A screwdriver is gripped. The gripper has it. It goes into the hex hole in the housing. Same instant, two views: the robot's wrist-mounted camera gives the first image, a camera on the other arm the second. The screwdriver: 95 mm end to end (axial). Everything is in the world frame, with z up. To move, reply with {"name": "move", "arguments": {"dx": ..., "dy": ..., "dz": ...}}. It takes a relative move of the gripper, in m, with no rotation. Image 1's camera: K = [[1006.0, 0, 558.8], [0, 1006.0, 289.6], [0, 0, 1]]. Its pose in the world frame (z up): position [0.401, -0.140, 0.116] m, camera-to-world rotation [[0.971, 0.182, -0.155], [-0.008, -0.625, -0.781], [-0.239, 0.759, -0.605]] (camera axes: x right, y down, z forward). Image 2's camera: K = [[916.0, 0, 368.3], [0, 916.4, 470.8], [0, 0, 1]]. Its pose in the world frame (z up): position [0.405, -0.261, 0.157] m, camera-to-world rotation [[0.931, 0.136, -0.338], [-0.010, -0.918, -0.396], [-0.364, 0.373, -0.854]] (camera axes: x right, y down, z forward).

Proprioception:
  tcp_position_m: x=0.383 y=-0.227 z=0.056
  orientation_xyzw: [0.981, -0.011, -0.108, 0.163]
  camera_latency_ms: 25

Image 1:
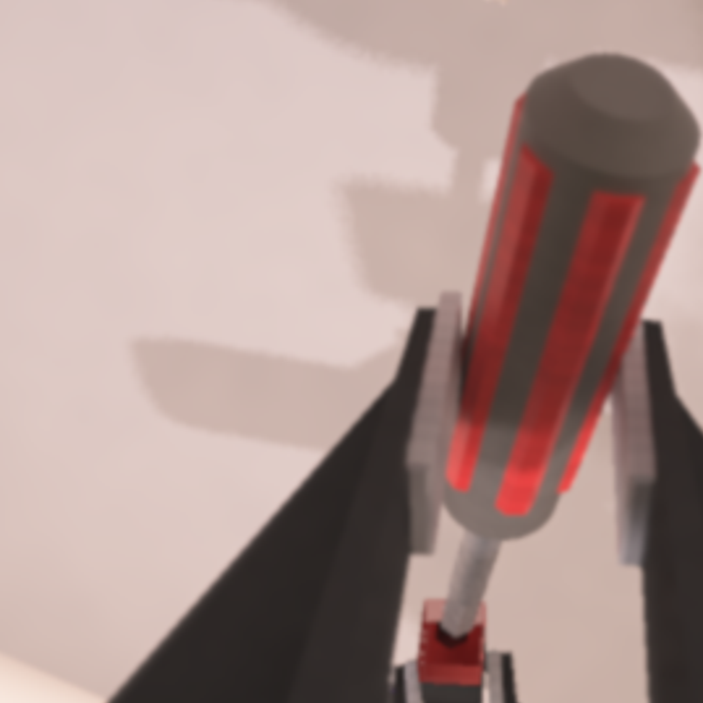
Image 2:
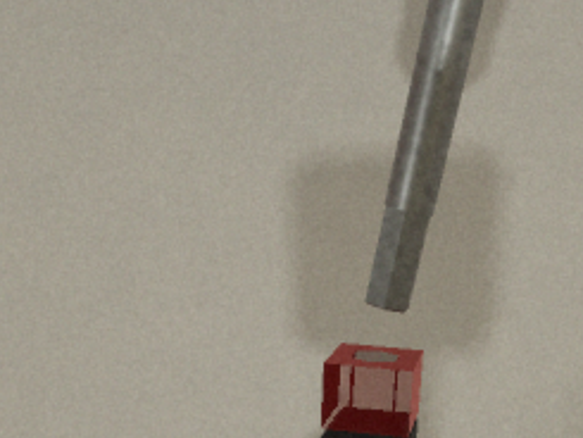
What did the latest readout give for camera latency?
25 ms
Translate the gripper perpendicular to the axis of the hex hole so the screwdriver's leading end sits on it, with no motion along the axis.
{"name": "move", "arguments": {"dx": -0.001, "dy": 0.000, "dz": -0.001}}
